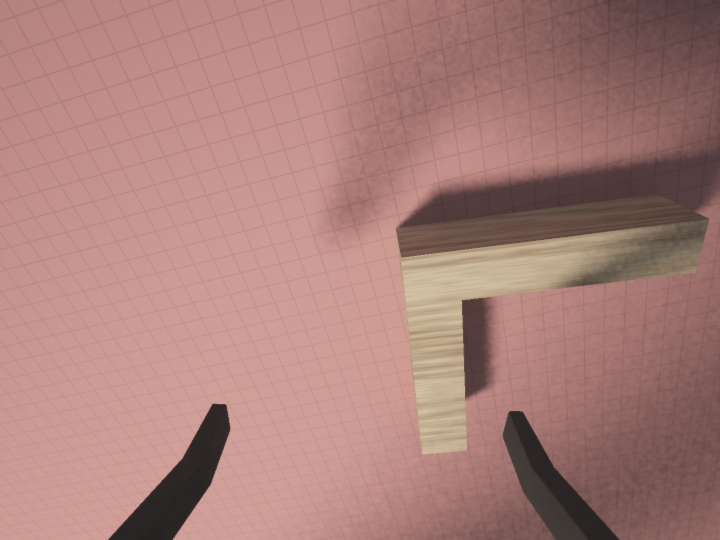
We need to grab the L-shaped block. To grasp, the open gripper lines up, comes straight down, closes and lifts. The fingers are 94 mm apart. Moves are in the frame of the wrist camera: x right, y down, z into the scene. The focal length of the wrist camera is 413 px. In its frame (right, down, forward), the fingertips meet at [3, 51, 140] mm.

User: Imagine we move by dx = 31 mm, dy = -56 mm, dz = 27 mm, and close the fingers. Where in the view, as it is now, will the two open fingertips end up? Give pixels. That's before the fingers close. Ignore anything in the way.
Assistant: [327, 254] and [559, 260]

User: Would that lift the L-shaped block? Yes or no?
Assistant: No
